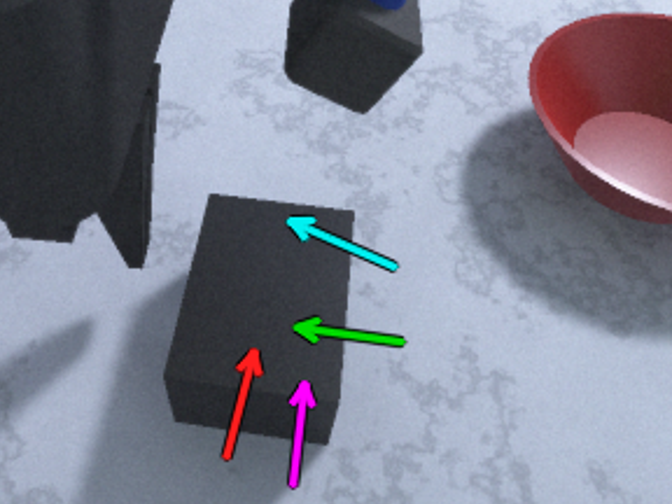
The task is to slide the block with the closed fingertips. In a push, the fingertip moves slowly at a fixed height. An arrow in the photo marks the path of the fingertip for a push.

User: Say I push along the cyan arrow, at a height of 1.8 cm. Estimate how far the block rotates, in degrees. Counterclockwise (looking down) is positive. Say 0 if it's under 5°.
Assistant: 30
